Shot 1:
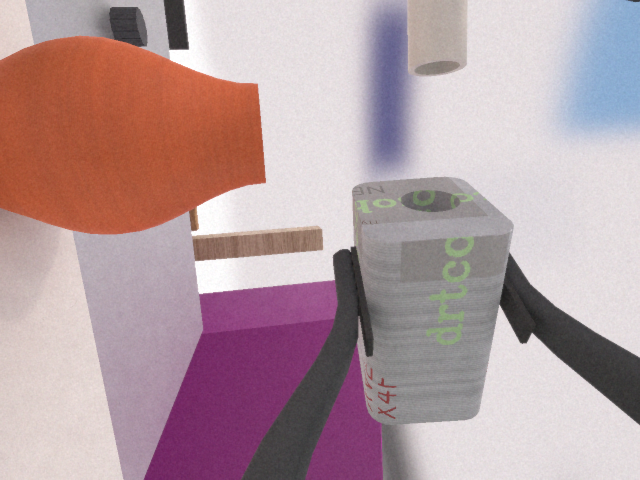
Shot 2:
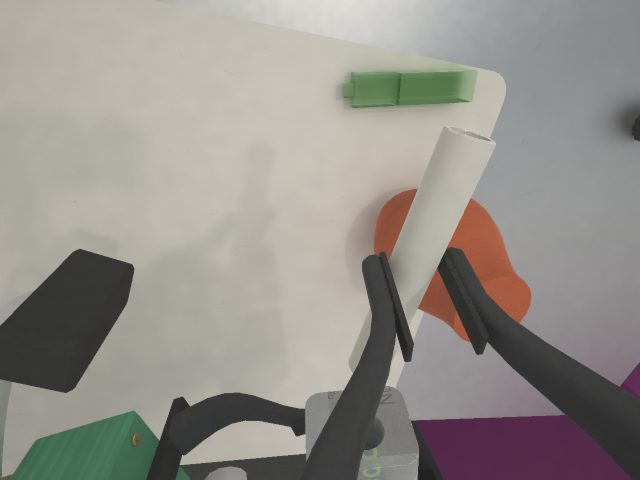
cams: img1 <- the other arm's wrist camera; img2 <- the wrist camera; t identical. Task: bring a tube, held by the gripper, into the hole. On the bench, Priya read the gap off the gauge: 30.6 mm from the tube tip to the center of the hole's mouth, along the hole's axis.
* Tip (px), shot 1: (436, 68)
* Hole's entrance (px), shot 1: (429, 200)
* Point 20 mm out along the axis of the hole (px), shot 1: (435, 119)
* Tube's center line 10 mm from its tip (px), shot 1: (436, 19)
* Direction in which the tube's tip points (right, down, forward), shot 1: [0.04, 0.99, 0.14]
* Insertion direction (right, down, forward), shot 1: [0.07, 0.88, 0.46]
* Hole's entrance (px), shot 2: (363, 430)
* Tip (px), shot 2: (366, 367)
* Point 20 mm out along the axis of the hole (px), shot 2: (361, 390)
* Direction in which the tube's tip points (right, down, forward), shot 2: [-0.26, 0.86, 0.45]
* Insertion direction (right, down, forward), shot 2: [0.08, 0.89, 0.45]
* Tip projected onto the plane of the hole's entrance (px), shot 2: (369, 430)
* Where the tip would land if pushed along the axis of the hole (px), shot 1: (428, 197)
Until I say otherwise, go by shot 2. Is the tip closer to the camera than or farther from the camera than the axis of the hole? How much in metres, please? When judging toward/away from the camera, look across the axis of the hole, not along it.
Farther, 0.0002 m
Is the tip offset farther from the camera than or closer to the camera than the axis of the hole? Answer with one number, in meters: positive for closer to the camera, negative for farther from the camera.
-0.0002
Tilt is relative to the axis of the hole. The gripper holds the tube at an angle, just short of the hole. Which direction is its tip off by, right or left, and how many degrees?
Left, 19.4 degrees
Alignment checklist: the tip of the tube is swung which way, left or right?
left
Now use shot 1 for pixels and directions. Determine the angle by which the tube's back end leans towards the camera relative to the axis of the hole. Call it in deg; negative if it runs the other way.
-19.1
